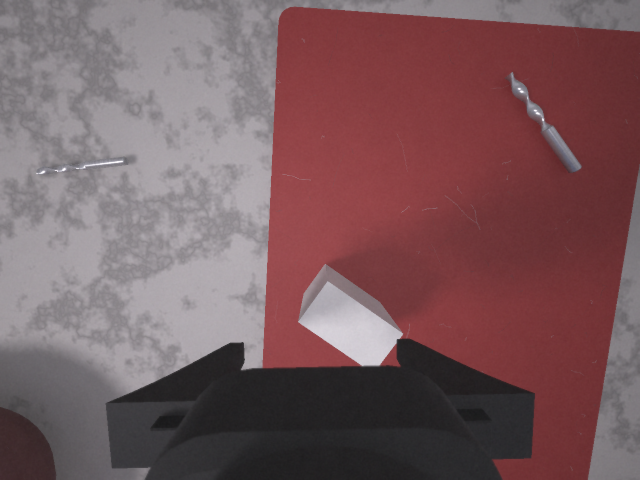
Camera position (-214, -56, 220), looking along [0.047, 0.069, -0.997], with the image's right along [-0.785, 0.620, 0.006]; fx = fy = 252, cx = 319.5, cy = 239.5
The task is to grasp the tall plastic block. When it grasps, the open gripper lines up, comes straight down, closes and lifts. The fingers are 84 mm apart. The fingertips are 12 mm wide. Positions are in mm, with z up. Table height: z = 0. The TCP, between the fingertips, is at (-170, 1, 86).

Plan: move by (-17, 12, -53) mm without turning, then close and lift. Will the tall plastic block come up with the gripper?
Yes
